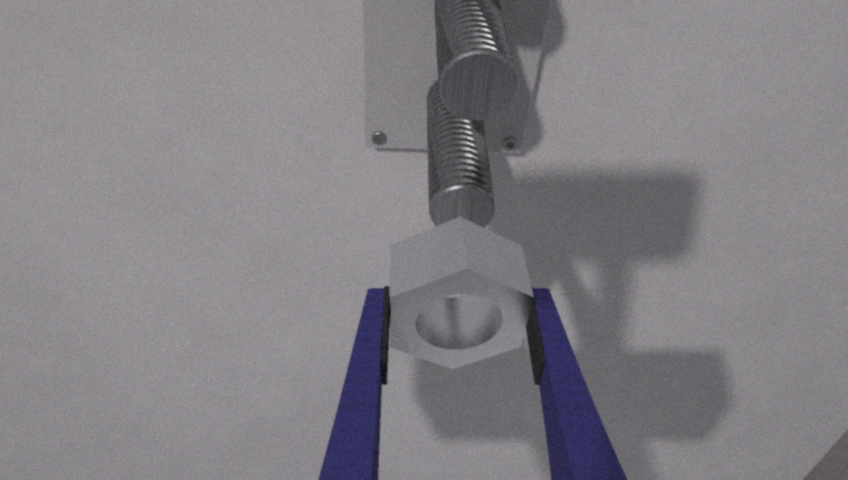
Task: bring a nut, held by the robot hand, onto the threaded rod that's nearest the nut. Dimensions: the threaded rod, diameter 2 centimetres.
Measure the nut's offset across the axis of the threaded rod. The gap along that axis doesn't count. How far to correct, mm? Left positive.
-3.5 mm

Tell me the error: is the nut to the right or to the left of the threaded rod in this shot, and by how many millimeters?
To the left, 3.5 millimeters

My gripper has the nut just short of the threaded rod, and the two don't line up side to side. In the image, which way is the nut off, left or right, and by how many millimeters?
Left, 3.5 mm

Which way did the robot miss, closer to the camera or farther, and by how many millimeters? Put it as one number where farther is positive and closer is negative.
-5.2 mm

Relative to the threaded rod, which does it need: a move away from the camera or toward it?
away

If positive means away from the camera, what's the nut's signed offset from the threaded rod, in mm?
-5.2 mm

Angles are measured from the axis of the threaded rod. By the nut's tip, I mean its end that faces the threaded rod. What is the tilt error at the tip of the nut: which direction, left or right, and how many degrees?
Left, 2°

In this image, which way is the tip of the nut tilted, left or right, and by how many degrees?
Left, 2 degrees
